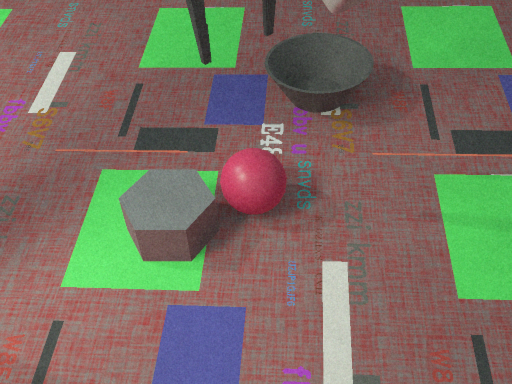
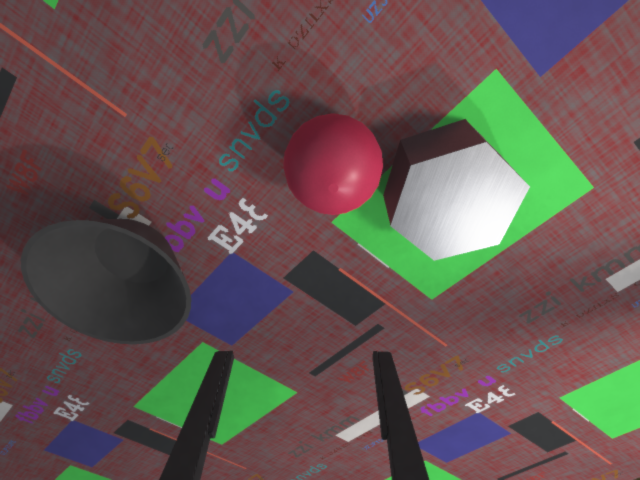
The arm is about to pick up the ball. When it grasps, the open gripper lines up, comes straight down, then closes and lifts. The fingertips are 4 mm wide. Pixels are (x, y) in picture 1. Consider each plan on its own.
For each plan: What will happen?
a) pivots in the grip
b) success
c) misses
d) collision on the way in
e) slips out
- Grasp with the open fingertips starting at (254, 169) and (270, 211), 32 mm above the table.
d
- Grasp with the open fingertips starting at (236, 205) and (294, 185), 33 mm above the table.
e
